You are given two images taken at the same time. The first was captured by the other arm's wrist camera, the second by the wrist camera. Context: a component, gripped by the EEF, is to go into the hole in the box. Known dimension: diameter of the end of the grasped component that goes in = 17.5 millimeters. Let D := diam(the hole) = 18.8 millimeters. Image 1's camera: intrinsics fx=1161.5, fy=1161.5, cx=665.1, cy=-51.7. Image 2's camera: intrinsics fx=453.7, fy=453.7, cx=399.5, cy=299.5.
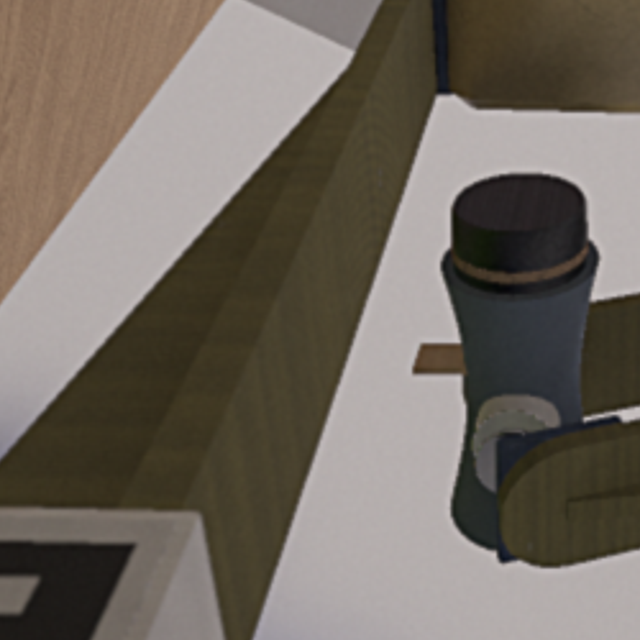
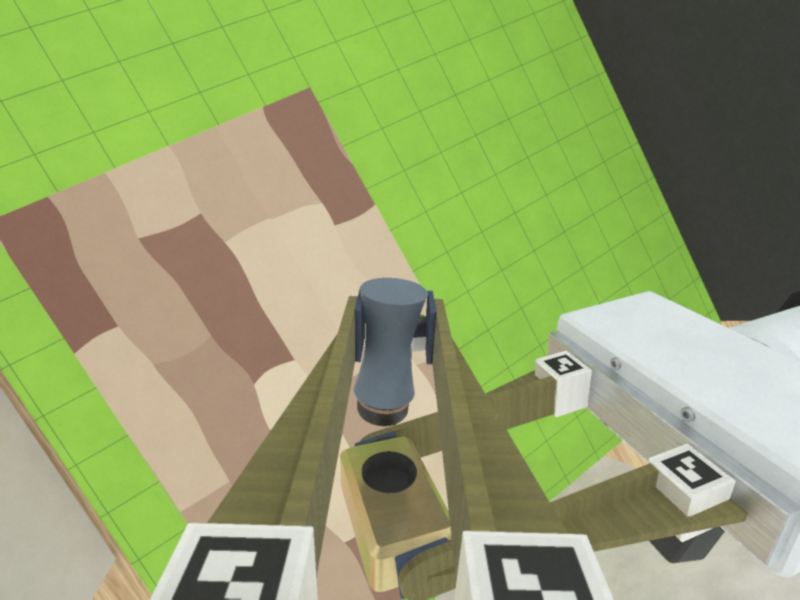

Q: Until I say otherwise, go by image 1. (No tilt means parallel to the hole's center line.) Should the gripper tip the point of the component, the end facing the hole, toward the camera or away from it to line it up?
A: Toward the camera
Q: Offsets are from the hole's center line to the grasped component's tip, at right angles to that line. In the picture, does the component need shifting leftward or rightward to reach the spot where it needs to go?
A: It needs shifting rightward.
